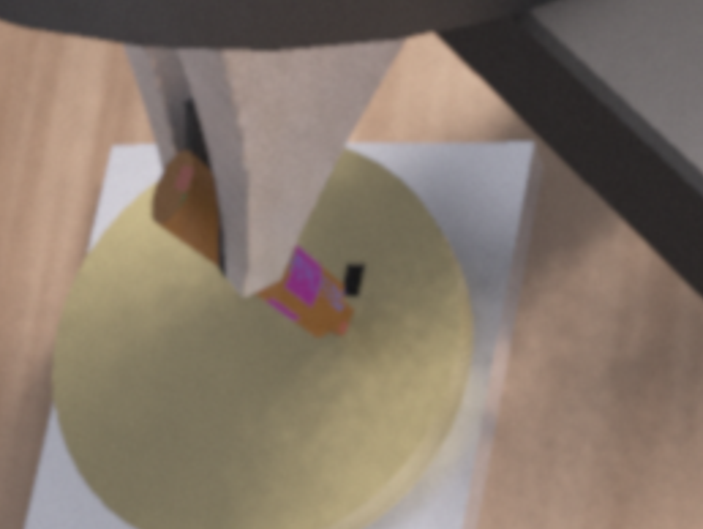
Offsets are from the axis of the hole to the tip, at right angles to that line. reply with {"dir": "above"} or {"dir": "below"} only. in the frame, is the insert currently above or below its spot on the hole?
{"dir": "below"}

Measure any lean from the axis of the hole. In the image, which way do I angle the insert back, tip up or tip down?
Tip down

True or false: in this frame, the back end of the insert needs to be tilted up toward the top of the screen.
True

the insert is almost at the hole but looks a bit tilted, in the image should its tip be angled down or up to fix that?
its tip should be angled down.

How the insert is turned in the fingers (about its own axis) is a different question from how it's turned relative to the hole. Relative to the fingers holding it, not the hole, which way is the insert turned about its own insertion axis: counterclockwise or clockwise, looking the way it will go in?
Counterclockwise

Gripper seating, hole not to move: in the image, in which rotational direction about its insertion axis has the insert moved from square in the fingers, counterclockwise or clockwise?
Counterclockwise

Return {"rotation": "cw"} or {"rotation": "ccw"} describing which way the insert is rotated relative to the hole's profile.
{"rotation": "cw"}

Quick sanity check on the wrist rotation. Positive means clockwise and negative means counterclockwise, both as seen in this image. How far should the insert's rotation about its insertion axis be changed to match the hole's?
-14°

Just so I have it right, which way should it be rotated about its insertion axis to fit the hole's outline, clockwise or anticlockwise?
Anticlockwise

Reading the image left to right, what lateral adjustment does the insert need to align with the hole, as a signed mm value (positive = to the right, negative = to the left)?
+1.4 mm

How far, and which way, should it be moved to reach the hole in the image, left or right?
1.4 mm right

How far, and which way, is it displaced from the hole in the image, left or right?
1.4 mm left

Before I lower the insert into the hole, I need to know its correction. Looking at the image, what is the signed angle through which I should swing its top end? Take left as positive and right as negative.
-2°

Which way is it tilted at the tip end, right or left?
right

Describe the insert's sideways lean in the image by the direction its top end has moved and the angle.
Left, 2°
